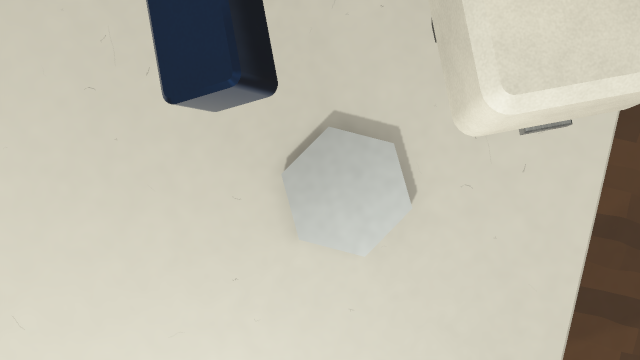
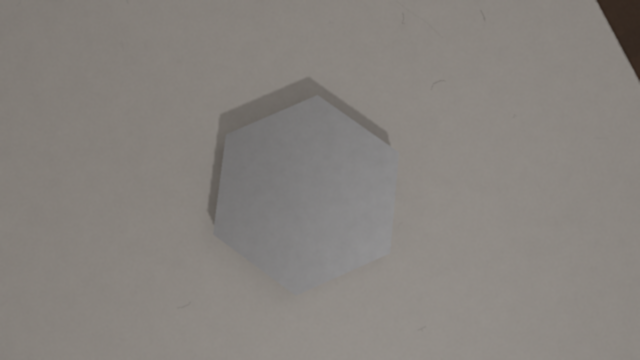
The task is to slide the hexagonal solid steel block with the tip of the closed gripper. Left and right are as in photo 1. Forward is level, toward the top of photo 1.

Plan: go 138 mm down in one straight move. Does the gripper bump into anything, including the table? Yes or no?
No
